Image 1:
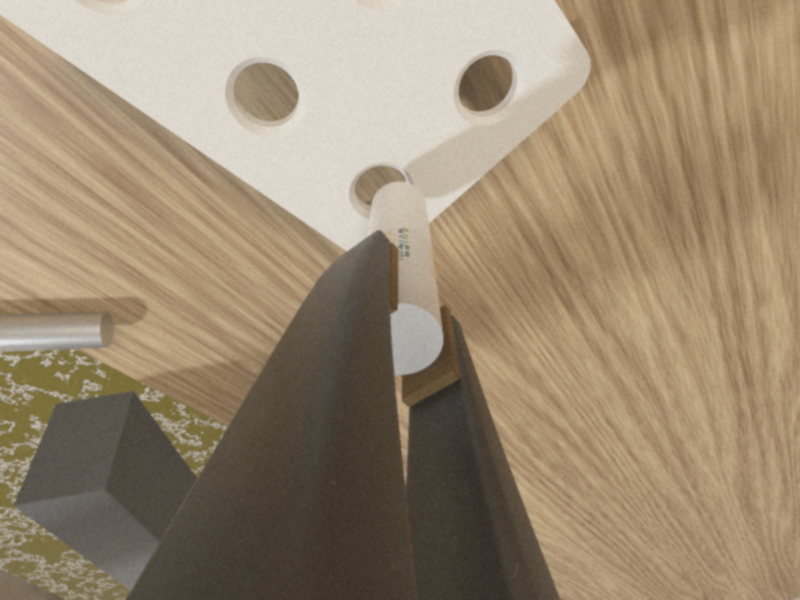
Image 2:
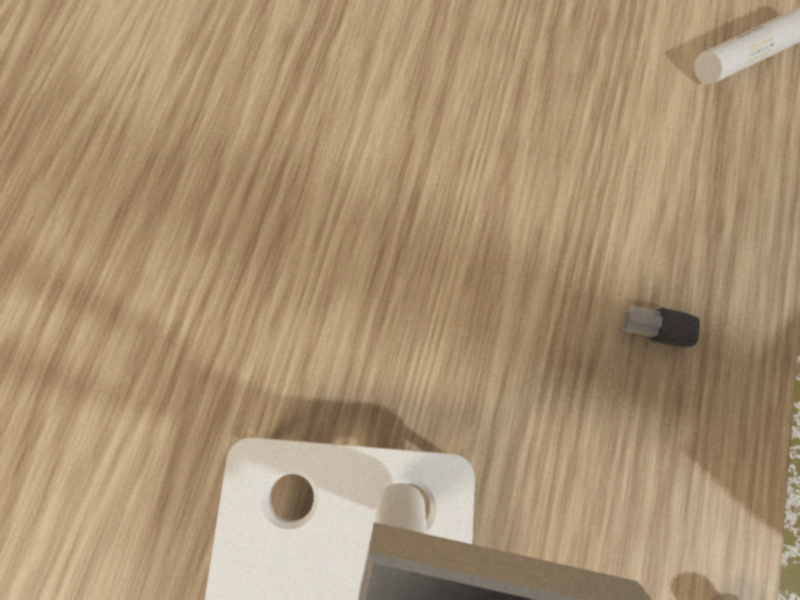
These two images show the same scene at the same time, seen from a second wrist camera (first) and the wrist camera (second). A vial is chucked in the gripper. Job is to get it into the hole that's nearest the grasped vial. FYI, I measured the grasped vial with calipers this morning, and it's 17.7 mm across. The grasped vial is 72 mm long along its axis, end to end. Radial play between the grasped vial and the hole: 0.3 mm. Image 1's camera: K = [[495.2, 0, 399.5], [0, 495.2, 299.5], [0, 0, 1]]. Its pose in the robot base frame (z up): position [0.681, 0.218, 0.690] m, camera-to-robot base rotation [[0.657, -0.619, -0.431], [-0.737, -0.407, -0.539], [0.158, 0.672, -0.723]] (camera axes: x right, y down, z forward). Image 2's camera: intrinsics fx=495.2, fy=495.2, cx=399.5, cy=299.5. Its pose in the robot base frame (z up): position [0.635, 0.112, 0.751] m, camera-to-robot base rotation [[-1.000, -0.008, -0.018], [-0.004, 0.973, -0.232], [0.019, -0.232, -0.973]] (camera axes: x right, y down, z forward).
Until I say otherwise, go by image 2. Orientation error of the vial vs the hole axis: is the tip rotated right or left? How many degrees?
2° right
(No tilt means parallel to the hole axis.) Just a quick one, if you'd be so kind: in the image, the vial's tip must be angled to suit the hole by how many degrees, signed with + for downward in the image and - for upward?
+14°
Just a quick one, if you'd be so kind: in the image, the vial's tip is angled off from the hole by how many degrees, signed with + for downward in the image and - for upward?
-14°
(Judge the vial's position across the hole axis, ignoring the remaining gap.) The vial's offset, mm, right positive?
-3 mm
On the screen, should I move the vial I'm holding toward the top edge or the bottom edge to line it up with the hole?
bottom
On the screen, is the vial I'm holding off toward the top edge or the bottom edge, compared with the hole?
top
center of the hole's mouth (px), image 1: (382, 193)
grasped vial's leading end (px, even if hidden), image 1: (399, 207)
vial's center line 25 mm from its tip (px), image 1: (399, 240)
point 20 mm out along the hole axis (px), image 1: (390, 226)
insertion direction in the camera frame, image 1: [-0.16, -0.67, 0.72]
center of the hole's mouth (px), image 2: (408, 508)
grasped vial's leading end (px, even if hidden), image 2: (400, 505)
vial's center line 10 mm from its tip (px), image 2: (400, 517)
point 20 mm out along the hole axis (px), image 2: (410, 518)
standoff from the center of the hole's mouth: 10 mm
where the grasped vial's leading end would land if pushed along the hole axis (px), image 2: (400, 500)
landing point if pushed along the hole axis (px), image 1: (394, 191)
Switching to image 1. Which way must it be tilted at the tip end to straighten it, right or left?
left
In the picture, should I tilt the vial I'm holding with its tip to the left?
Yes
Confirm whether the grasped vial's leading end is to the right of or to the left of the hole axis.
right
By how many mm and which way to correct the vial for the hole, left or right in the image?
4 mm left
